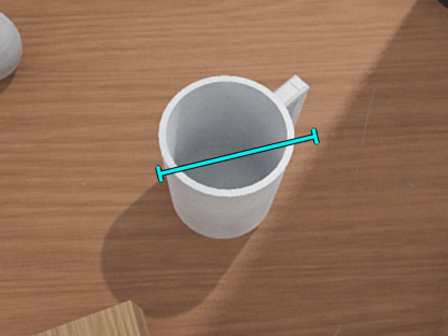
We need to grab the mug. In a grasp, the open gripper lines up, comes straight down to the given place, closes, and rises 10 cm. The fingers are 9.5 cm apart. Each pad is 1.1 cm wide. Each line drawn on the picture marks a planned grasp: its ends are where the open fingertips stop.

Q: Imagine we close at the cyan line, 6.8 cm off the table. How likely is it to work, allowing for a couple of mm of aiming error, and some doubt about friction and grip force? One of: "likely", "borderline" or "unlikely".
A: likely
